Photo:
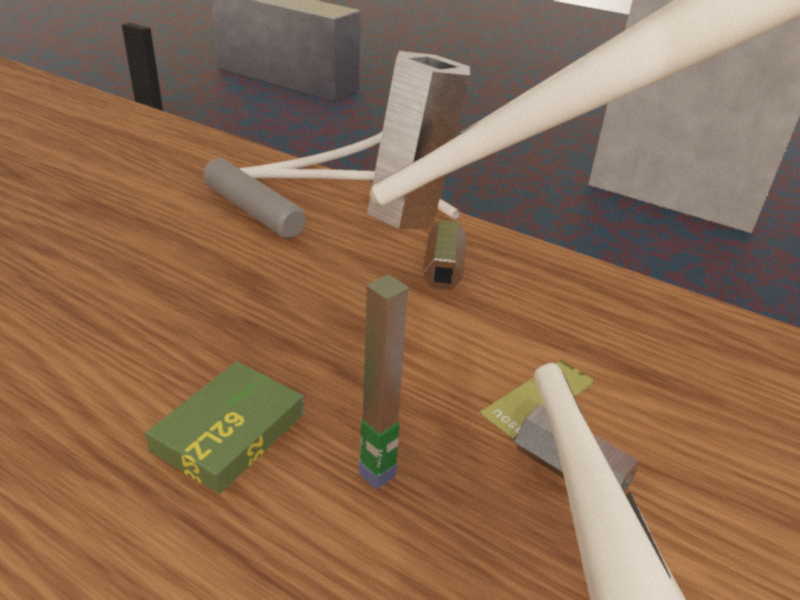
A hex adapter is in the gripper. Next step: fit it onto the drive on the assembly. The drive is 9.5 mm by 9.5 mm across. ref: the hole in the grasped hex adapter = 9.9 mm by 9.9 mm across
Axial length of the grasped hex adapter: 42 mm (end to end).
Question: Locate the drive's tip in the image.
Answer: [387, 286]
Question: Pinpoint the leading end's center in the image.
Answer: [401, 214]
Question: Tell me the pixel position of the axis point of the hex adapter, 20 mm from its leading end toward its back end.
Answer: [415, 146]
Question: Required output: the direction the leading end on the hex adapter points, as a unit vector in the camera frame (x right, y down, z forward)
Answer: [-0.19, 0.85, 0.49]
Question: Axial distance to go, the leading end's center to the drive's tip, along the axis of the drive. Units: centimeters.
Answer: 2.68 cm
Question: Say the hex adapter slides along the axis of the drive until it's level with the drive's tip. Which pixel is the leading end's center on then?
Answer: [396, 292]
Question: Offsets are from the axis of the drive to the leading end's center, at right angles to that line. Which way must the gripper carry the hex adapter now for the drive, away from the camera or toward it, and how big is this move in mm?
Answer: Away from the camera, 2.8 mm.
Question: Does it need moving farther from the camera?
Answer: Yes.
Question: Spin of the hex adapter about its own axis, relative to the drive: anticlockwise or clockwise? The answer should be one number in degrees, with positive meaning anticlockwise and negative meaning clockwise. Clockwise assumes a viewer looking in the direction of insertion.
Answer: 12
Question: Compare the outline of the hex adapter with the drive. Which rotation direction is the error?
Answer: Counterclockwise
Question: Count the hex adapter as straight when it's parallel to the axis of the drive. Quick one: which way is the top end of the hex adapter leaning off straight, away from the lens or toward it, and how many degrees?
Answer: Away from the lens, 6°
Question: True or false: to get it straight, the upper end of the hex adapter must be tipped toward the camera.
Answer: True
